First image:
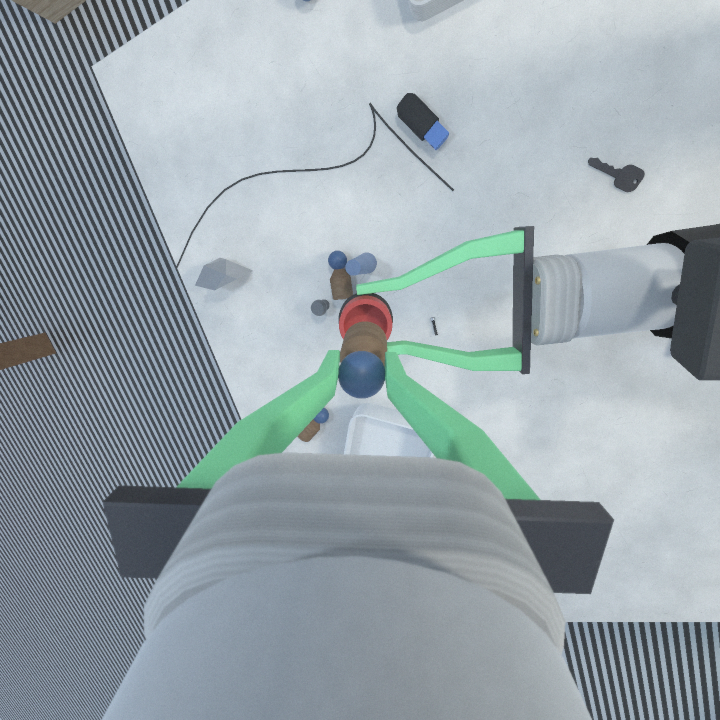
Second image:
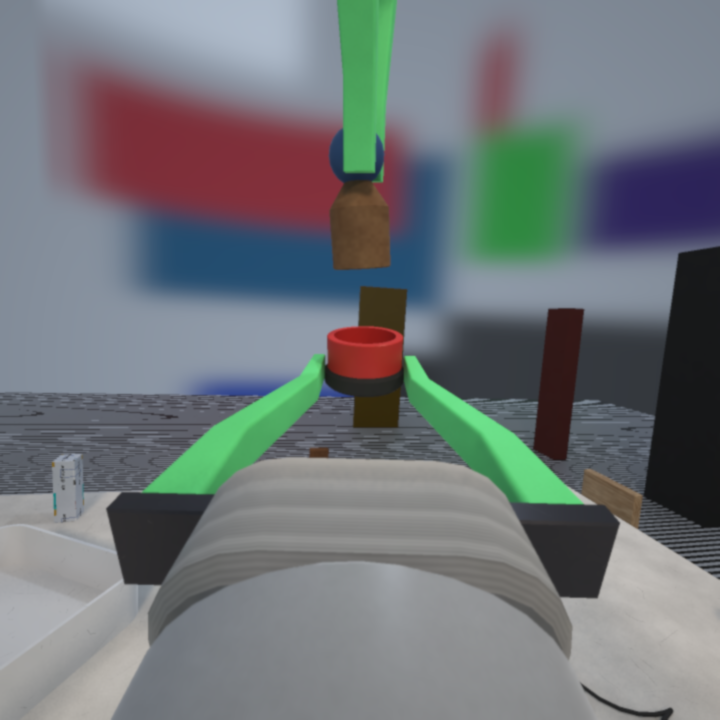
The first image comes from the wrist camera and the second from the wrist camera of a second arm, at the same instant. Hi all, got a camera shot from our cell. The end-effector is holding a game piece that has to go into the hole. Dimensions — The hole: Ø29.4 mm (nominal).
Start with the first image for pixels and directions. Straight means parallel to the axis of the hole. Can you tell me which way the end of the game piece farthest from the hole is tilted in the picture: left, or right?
Left

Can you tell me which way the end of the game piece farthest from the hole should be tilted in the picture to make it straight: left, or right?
Right

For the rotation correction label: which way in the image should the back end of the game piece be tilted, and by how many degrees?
Right, 2°

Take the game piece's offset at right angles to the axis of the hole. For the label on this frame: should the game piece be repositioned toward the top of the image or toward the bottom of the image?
Top

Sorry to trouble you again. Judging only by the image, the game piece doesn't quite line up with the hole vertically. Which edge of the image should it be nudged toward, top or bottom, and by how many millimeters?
Top, 2.1 mm

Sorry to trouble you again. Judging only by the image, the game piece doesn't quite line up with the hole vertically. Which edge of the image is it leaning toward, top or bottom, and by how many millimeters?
Bottom, 2.1 mm

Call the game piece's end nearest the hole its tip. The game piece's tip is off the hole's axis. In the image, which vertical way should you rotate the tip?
Down
